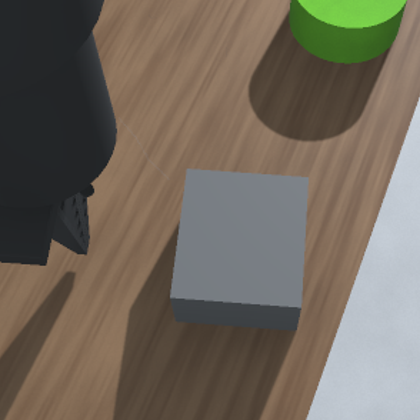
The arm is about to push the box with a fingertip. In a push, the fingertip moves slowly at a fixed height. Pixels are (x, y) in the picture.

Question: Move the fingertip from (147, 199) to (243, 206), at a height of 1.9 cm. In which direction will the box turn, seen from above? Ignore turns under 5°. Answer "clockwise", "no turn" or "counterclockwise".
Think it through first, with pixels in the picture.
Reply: In the picture, it goes mostly right.
The center of mass is at (241, 249). Projected to the push's height, it's at (241, 243).
The push's line passes above the center of mass.
Pushing right, above the center of mass, turns it clockwise.
Answer: clockwise
